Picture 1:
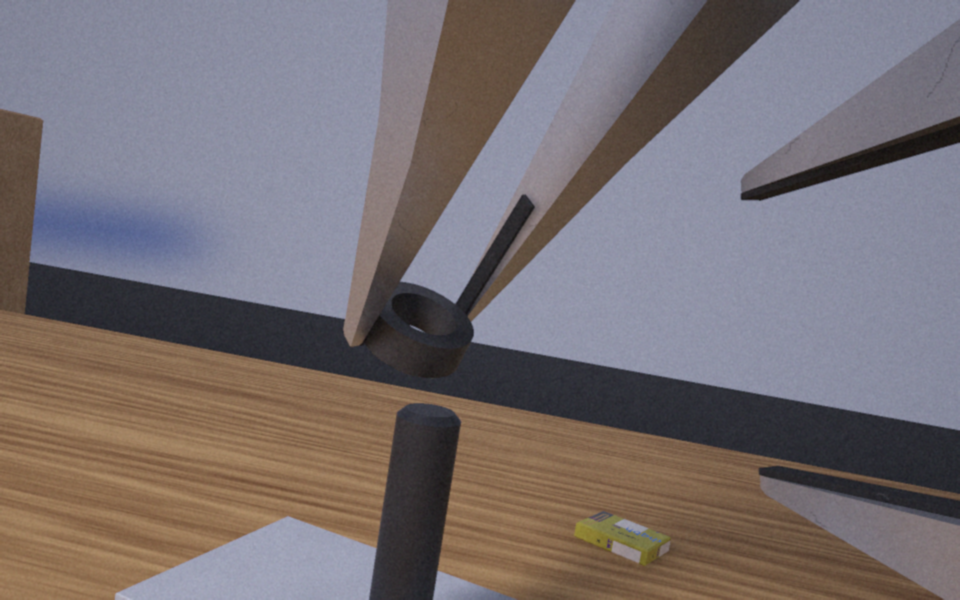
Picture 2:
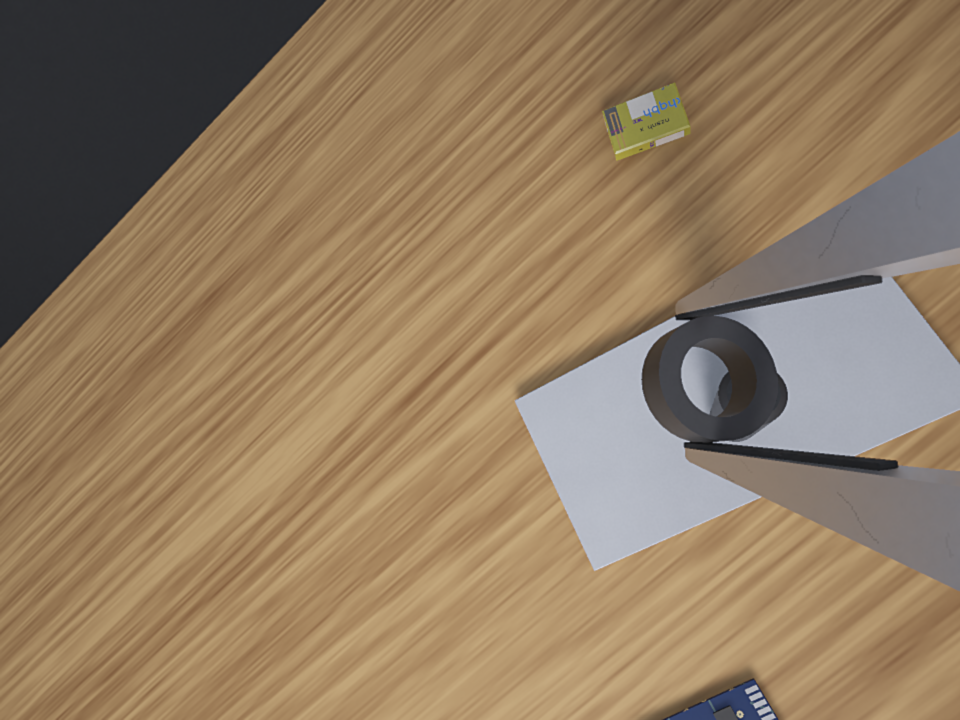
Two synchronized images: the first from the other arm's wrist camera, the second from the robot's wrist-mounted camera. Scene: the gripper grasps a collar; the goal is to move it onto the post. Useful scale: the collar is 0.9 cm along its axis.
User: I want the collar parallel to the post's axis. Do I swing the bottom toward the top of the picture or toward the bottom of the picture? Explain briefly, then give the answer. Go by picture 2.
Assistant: Bottom at x=697, y=383
10 mm back along its center line: x=722, y=376
If it were straight, that would be at x=698, y=375
The difference has a component of 1.4 px toward the bottom of the picture
At about 4.94 px/mm, that's 1.4 / 4.94 = 0.3 mm
Its tail end leans asin(0.3 / 10) = 2° that way, so its bottom points toward the top of the picture
=> Down

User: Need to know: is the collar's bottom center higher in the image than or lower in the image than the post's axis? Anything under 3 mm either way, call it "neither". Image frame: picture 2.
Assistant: neither

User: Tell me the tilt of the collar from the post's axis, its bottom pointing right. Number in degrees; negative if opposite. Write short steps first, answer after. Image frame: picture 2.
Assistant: Bottom at x=697, y=383
10 mm back along its center line: x=722, y=376
If it were straight, that would be at x=698, y=375
The difference has a component of 24.3 px right
At about 5.39 px/mm, that's 24.3 / 5.39 = 4.5 mm
Its tail end leans asin(4.5 / 10) = 27° that way, so its bottom points left
=> -27

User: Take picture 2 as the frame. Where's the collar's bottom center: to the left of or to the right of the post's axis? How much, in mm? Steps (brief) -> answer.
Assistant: Bottom at x=697, y=383, post at x=753, y=393
Gap along the axis ≈ 12.6 mm
Pushed straight on, it lands at x=695, y=392
Its miss has a component of 57.1 px left
Scale that way ≈ 4.65 px/mm
Offset = 57.1 / 4.65 = 12.3 mm
=> Left, 12.3 mm
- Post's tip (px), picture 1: x=430, y=409
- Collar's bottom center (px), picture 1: x=409, y=343
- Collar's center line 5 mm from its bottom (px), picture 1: x=417, y=326
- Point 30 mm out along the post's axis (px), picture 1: x=450, y=278
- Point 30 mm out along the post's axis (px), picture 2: x=771, y=368
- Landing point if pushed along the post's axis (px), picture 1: x=401, y=395

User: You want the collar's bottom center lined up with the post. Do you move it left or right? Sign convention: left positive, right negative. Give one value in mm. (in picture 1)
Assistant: -7.0

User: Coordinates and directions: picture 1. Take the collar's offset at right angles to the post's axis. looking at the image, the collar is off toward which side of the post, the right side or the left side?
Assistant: the left side
